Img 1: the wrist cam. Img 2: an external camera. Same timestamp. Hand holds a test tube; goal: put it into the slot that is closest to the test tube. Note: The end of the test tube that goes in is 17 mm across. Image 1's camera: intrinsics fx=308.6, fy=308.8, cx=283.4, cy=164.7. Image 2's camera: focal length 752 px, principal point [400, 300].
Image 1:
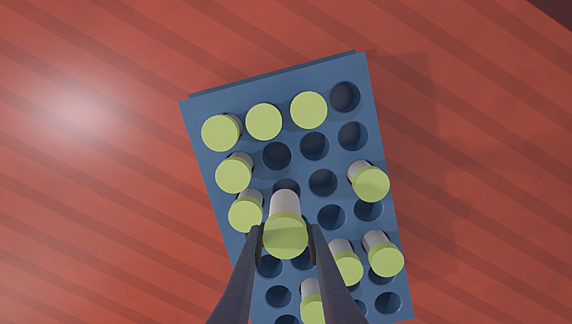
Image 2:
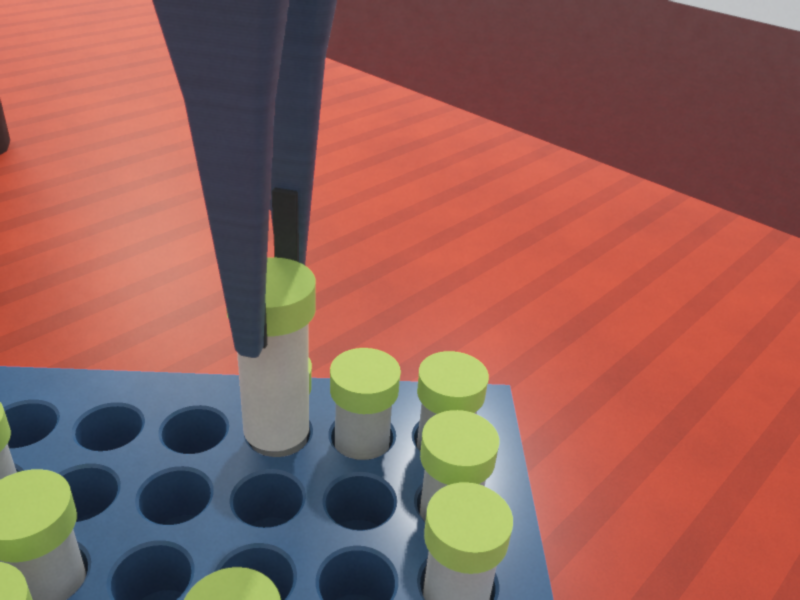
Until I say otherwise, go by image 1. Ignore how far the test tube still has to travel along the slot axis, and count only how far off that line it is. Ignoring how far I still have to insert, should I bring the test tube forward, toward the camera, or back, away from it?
I should bring it back.
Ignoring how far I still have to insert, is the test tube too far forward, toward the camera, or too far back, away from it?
It's too far forward.
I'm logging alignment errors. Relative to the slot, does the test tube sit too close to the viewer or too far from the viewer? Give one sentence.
It sits too close to the viewer.
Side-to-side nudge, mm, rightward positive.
1.1 mm
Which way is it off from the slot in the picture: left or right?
Left
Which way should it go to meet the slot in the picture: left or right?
Right
